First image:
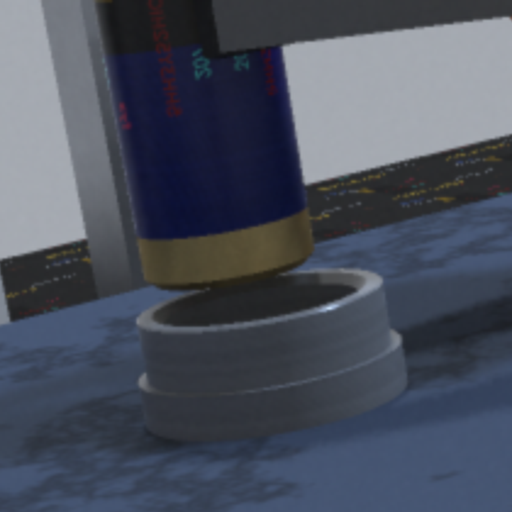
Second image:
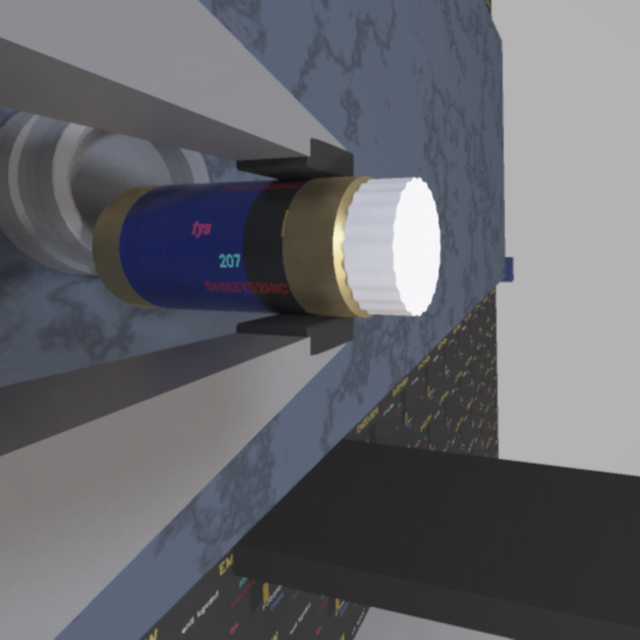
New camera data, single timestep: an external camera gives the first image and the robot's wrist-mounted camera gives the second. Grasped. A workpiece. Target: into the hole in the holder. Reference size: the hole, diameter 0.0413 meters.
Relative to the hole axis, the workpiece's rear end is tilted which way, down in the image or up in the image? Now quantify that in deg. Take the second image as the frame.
0°
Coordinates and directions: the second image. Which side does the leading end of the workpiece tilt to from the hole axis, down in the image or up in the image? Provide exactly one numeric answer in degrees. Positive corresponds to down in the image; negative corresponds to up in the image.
0
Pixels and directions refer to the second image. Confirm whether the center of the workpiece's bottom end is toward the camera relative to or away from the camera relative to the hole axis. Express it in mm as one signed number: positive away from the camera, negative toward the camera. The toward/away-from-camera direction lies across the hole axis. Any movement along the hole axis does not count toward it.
-3.2
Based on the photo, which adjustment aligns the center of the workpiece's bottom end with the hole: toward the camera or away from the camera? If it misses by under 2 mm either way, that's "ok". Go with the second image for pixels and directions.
away
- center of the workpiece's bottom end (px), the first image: [231, 272]
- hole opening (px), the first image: [258, 298]
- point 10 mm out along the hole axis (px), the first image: [250, 251]
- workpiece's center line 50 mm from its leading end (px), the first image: [190, 36]
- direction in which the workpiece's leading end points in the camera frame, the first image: [0.17, 0.94, 0.31]
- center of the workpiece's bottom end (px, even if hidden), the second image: [149, 246]
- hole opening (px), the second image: [146, 186]
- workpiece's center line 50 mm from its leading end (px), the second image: [291, 246]
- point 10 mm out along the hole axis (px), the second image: [172, 185]
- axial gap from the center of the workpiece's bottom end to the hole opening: 3.3 mm
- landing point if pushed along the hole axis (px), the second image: [141, 246]
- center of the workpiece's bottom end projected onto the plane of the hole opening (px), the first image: [233, 286]
